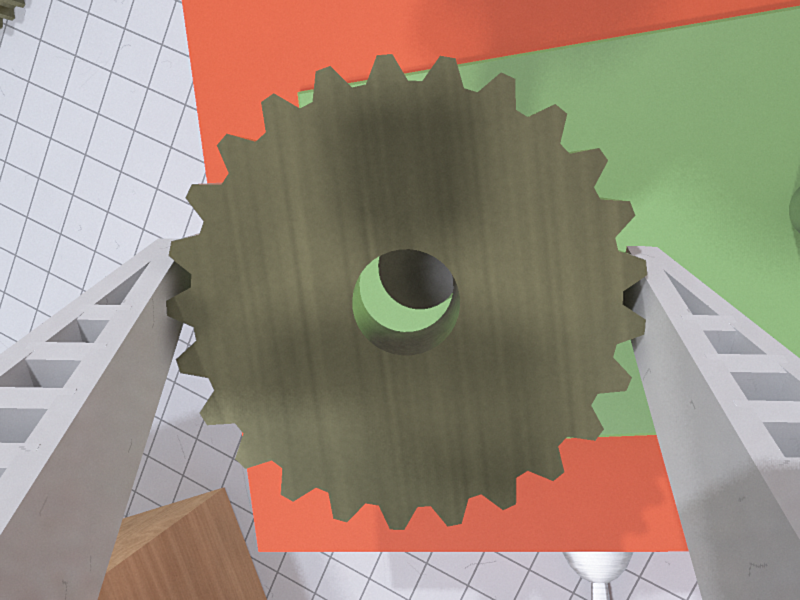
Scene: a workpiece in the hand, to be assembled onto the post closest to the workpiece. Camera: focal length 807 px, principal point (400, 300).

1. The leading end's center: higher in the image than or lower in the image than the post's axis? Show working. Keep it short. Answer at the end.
Leading end at (406, 285), post at (418, 267)
Gap along the axis ≈ 9.6 mm
Pushed straight on, it lands at (422, 279)
Its miss has a component of 11.5 px toward the bottom of the picture
Scale that way ≈ 6.46 px/mm
Offset = 11.5 / 6.46 = 1.8 mm
Answer: Lower
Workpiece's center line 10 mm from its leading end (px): (406, 296)
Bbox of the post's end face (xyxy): [378, 225, 460, 309]
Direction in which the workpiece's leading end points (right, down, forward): [0.01, -0.16, 0.99]
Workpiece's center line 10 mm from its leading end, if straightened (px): (386, 293)
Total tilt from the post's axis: 15 degrees
